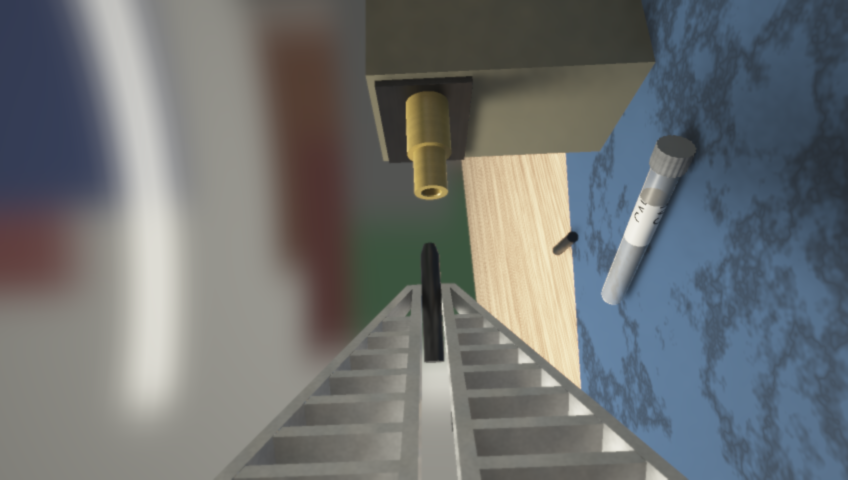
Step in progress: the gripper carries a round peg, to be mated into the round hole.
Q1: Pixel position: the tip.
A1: [429, 244]
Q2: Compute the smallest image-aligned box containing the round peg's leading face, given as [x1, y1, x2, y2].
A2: [423, 242, 435, 246]
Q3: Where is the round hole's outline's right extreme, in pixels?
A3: [440, 192]
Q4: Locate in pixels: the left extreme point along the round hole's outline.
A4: [421, 193]
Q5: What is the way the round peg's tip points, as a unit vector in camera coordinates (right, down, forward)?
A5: [-0.04, -0.94, 0.33]
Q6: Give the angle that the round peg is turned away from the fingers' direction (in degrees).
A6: 57°
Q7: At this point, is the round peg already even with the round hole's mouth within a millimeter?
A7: no
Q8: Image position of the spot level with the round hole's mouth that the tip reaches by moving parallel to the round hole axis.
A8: [426, 190]
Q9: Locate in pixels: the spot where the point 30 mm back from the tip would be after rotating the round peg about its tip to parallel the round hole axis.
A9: [433, 341]
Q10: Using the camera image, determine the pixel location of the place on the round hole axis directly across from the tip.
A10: [433, 245]
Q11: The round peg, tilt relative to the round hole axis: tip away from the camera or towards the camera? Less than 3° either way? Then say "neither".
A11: neither
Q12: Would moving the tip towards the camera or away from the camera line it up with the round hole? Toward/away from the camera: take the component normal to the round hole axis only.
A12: away
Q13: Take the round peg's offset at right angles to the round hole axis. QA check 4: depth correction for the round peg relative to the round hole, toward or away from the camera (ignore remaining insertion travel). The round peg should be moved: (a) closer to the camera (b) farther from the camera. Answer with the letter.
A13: b
